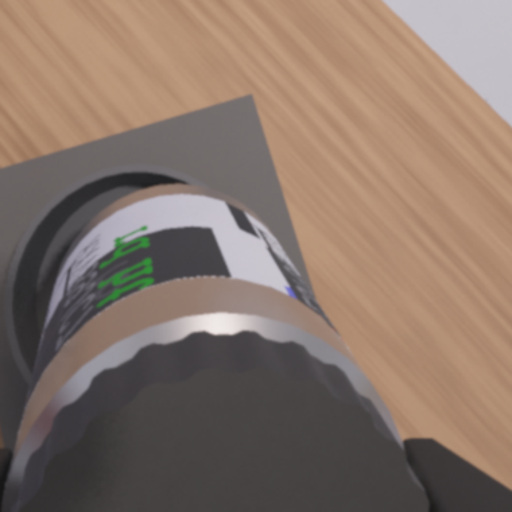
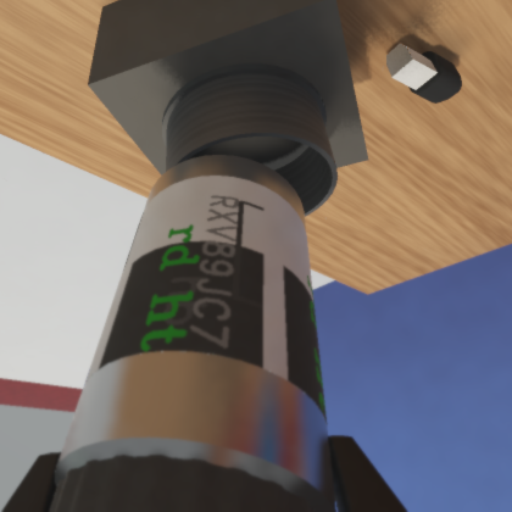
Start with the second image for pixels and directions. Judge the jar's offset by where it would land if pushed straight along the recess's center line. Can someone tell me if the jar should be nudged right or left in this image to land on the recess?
It should be nudged right.
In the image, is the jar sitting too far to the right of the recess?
No
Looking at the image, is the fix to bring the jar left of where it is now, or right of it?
The fix is to bring it right.
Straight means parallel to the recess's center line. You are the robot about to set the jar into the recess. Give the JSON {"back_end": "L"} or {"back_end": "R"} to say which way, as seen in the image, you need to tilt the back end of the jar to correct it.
{"back_end": "R"}
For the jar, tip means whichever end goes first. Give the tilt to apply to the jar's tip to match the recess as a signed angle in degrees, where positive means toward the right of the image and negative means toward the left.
-7°
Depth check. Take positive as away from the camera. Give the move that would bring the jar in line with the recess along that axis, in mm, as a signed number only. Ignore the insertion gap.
+1.7
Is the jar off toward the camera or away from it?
toward
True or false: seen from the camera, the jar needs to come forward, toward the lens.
False
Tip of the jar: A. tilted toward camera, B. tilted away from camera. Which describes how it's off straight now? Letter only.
B
